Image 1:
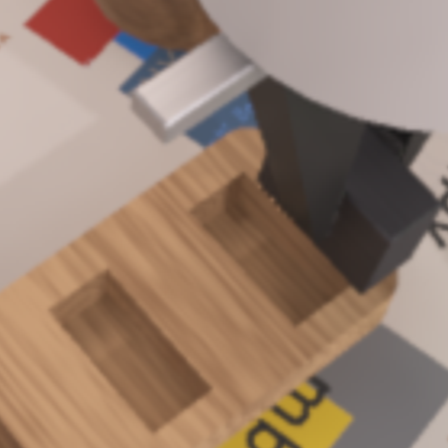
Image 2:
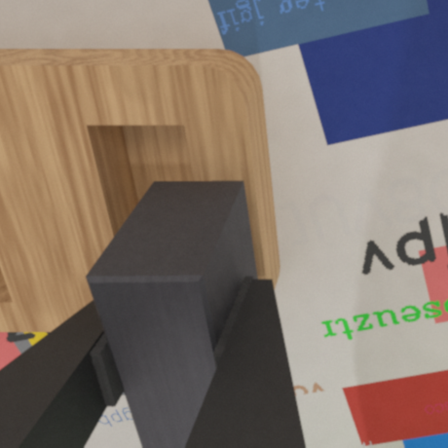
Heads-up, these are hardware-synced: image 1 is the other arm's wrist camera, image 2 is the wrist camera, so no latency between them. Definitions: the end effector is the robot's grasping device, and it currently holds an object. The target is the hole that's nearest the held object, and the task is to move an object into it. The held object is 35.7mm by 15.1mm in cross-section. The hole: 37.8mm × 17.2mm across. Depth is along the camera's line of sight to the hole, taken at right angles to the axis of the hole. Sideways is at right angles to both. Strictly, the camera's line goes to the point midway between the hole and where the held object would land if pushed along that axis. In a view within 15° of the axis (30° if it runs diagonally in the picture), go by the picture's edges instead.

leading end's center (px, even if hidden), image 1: [331, 220]
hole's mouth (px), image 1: [269, 247]
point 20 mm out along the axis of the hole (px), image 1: [279, 203]
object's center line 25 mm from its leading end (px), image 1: [356, 167]
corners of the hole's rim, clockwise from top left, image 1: [187, 211], [243, 171], [352, 284], [295, 327]
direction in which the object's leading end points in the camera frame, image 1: [-0.02, 0.39, 0.92]
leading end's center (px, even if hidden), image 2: [215, 265]
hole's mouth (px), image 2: [154, 220]
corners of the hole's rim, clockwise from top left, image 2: [86, 125], [184, 125], [213, 302], [129, 302]
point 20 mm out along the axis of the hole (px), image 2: [109, 278]
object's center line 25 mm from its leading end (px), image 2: [175, 364]
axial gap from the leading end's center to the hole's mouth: 6.7 mm
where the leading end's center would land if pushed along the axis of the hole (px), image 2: [225, 247]
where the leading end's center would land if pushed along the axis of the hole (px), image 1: [327, 235]
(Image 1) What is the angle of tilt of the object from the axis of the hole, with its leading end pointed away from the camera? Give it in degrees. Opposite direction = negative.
1
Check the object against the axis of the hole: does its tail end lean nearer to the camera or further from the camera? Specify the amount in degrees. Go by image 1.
nearer, 1°
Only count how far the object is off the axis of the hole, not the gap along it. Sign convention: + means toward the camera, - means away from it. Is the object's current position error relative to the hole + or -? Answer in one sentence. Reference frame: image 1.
The error is -.
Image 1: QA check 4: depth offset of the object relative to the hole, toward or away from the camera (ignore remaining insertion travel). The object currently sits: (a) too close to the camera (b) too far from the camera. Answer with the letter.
b
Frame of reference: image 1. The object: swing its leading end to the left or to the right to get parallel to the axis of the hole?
right
